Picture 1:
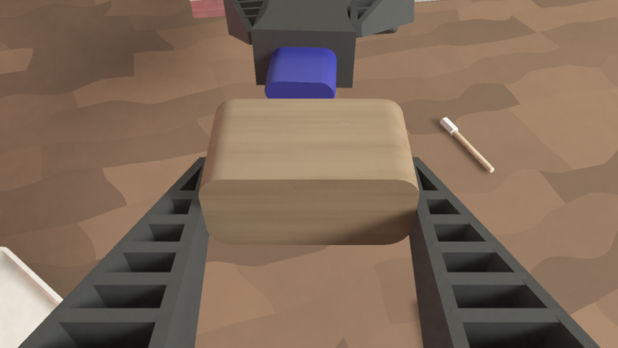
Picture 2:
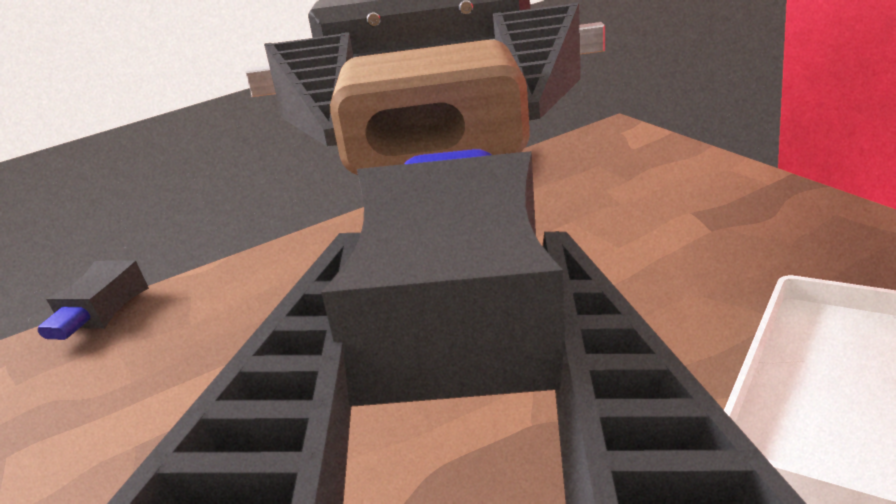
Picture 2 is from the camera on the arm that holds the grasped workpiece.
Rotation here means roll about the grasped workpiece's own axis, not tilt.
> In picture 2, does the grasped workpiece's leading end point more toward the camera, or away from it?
Away
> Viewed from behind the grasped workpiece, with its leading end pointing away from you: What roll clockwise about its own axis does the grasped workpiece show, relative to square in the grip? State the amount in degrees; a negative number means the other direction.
-6
